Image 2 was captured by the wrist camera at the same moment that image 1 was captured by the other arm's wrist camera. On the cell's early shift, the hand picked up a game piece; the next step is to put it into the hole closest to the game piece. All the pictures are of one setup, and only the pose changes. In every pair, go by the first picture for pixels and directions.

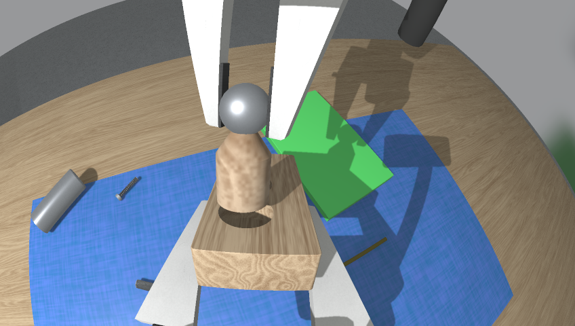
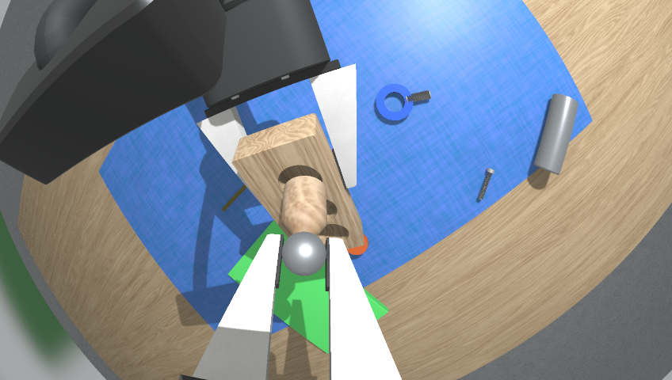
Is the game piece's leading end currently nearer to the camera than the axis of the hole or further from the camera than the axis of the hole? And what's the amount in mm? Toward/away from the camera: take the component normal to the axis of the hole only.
Further, 3.2 mm
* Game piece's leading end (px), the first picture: [242, 199]
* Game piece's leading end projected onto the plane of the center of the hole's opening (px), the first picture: [242, 207]
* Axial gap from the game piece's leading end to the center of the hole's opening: 4.6 mm

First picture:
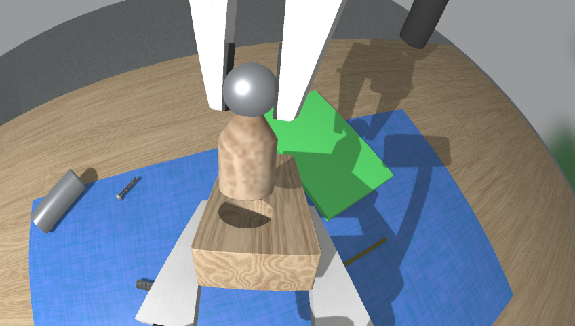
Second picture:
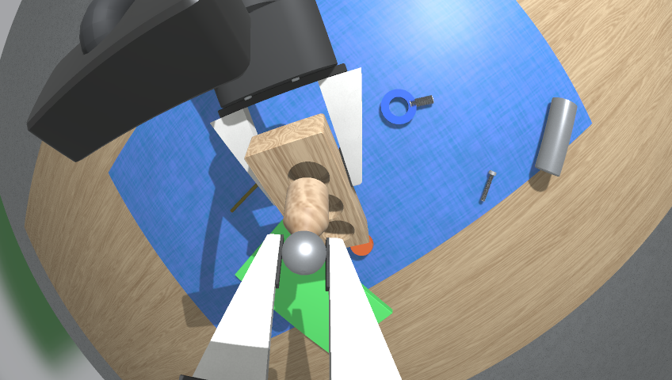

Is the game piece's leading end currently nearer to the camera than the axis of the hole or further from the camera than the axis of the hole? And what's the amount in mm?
0.0 mm
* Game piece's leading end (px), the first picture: [246, 187]
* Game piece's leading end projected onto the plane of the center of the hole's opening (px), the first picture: [246, 211]
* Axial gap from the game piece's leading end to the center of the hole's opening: 13.4 mm

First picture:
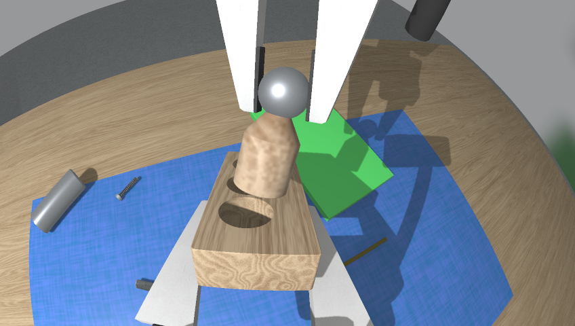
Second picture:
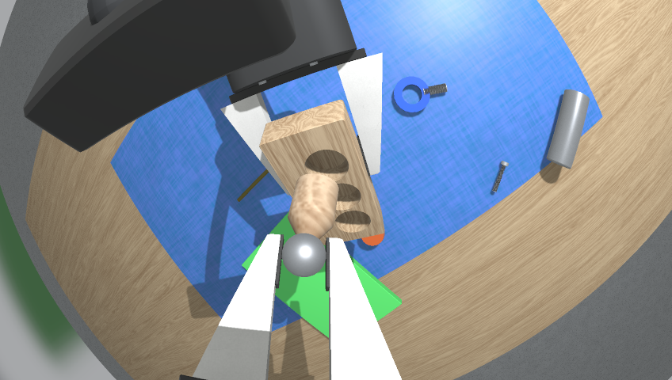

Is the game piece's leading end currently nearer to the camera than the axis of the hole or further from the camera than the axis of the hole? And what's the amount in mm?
Further, 1.1 mm
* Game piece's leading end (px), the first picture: [259, 186]
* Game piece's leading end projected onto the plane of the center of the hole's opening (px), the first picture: [258, 210]
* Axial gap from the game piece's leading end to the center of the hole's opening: 13.6 mm

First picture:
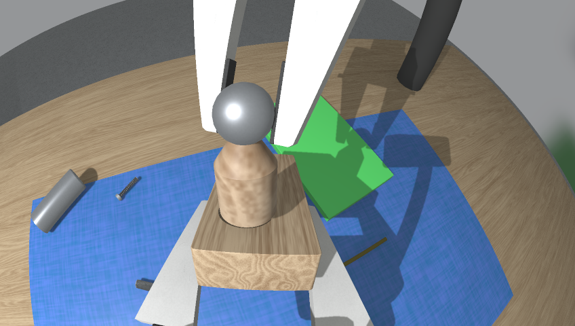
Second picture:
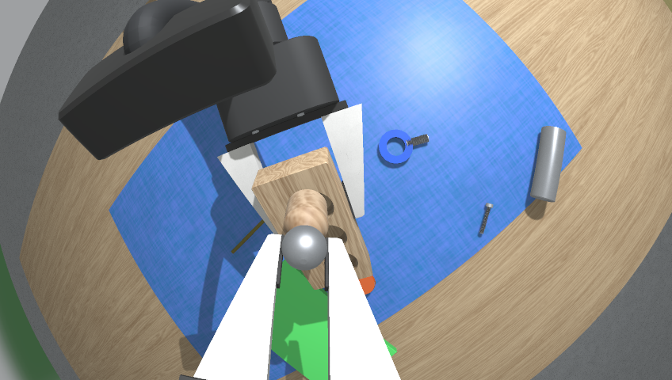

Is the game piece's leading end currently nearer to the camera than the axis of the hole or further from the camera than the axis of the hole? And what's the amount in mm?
Nearer, 7.4 mm
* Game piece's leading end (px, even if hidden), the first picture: [248, 208]
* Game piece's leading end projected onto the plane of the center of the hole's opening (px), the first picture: [247, 220]
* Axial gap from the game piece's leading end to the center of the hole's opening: 6.7 mm
